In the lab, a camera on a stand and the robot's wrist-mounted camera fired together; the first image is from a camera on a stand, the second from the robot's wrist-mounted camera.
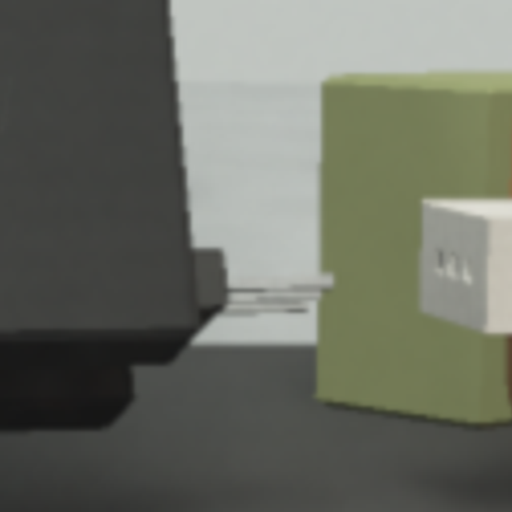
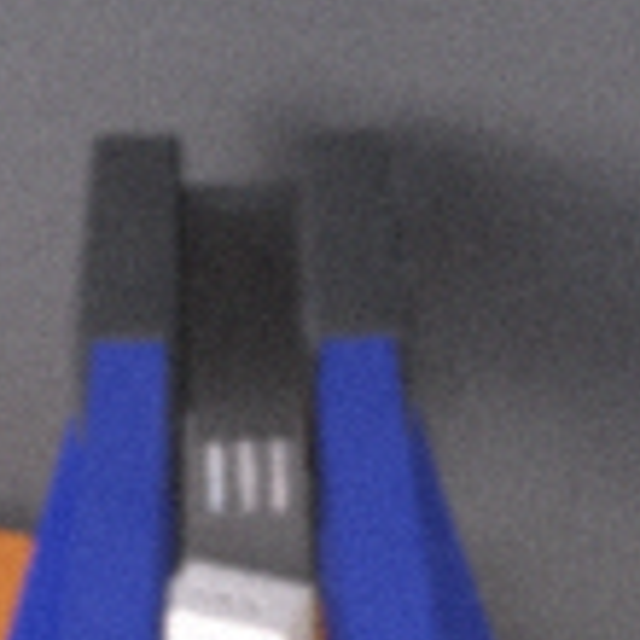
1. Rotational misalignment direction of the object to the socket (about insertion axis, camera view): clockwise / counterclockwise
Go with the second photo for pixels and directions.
counterclockwise

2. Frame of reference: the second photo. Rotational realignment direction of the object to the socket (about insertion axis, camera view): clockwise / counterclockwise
clockwise

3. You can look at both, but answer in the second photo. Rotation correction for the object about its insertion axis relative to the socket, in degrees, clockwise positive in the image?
+22

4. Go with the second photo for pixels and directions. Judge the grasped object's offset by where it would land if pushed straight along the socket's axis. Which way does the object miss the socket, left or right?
right

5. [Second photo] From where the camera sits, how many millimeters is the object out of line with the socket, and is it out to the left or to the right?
1.8 mm, to the right

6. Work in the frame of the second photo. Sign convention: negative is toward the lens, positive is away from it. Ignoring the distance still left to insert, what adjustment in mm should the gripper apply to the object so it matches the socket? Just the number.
-1.1
